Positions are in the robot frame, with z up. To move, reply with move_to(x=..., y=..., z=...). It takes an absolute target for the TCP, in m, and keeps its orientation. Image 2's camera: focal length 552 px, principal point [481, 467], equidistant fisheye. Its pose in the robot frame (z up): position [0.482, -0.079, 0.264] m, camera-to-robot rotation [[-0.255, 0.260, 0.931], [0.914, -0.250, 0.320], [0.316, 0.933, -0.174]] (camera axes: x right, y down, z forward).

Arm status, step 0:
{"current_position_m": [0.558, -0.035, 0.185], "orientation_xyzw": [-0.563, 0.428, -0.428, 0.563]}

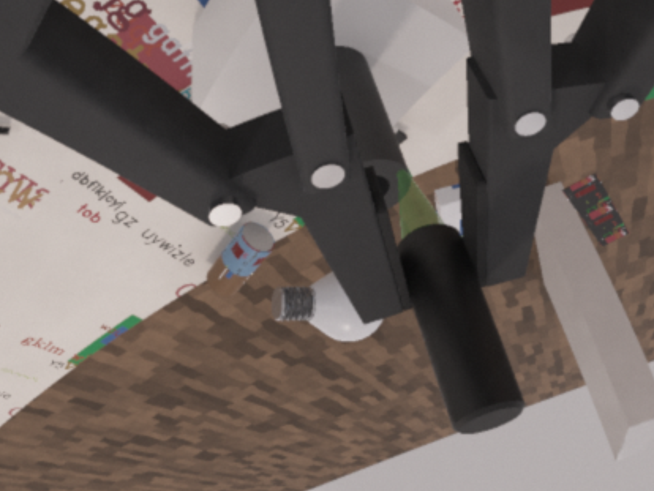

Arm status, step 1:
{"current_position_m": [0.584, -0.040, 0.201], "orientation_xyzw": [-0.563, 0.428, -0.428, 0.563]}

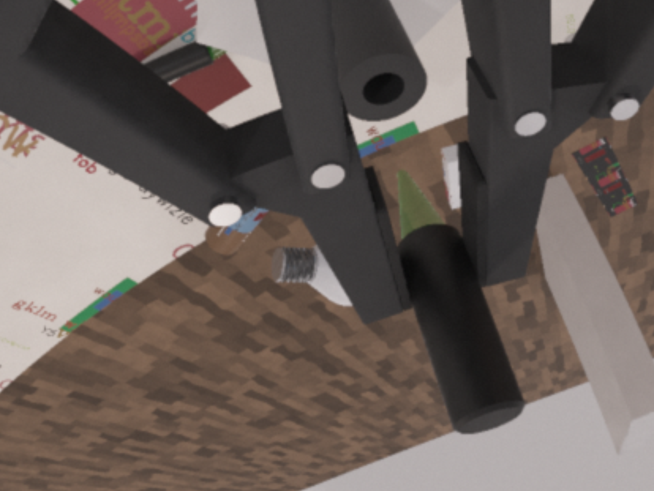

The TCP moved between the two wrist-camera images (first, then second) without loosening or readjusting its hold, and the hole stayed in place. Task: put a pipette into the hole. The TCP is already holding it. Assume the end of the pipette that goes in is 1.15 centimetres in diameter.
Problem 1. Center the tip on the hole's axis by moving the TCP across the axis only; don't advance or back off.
move_to(x=0.583, y=-0.037, z=0.201)
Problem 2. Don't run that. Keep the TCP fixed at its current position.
move_to(x=0.584, y=-0.040, z=0.201)
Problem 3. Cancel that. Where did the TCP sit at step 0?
[0.558, -0.035, 0.185]
